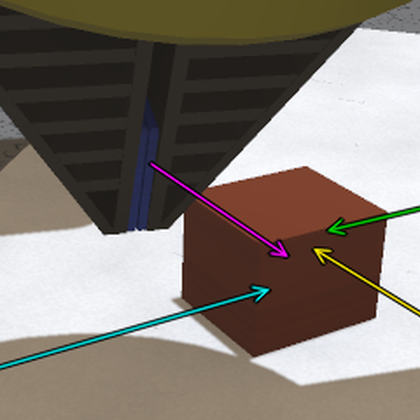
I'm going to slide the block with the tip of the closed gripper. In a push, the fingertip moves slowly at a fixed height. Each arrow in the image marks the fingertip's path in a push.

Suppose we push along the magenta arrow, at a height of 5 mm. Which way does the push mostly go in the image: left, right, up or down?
right

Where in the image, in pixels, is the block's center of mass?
[281, 256]

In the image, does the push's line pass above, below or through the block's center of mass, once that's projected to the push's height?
Above it

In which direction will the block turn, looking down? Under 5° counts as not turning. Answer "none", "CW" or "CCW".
CW
